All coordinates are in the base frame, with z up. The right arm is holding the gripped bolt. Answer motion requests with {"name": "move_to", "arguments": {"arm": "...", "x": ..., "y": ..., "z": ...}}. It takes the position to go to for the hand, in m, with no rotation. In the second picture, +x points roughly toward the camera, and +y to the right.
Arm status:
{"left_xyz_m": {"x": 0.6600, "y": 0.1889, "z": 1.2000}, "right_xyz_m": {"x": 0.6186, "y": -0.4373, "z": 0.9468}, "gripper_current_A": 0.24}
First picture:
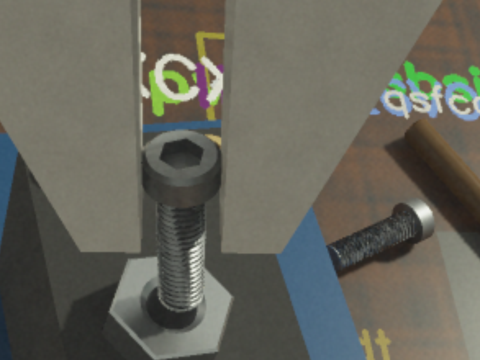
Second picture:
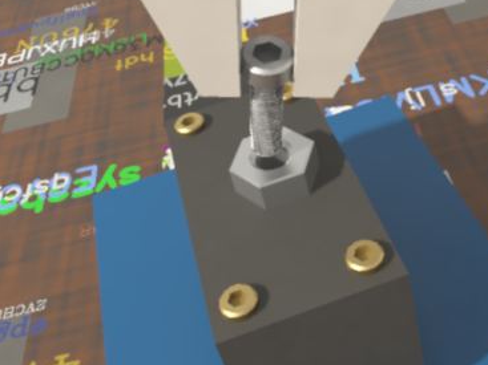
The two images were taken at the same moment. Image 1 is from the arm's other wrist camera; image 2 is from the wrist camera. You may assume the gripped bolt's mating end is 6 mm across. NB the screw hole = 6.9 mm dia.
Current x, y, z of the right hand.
{"x": 0.6186, "y": -0.4373, "z": 0.9468}
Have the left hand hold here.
{"name": "move_to", "arguments": {"arm": "left", "x": 0.6600, "y": 0.1889, "z": 1.2000}}
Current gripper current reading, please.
0.24 A
